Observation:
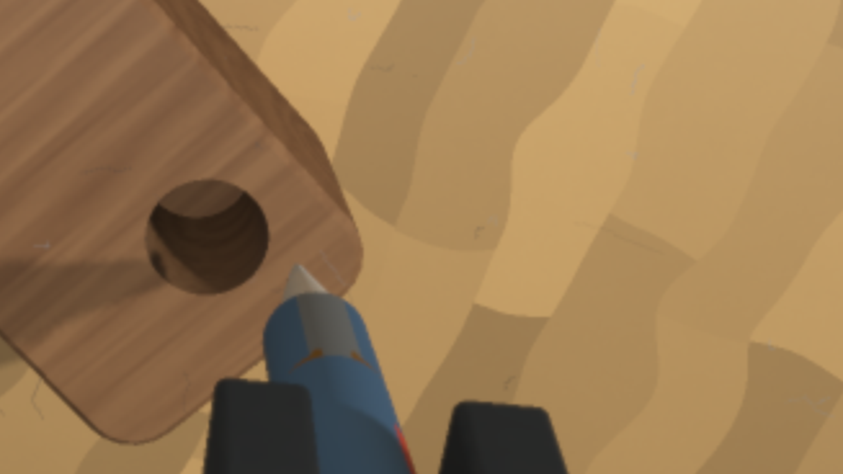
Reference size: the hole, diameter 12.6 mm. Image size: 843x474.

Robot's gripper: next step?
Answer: Swing the held pen's rear end 4° away from the camera, pivoting on its leading end. Shift the held pen 8.1 mm left and 2.1 mm towards the camera. Then push it straight in.

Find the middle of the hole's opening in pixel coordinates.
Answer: (207, 237)

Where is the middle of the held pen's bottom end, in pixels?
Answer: (296, 268)

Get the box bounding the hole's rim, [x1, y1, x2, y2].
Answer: [145, 179, 269, 295]

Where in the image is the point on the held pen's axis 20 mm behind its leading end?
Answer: (317, 352)

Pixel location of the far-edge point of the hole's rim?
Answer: (219, 293)

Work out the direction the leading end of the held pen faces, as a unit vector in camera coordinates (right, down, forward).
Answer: [0.02, -0.19, 0.98]

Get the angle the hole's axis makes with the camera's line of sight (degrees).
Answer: 23

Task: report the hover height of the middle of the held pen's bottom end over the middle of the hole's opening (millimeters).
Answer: 6.8

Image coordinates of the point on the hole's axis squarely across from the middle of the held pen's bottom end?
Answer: (210, 265)

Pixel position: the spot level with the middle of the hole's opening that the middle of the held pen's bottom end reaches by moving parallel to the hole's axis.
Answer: (289, 240)
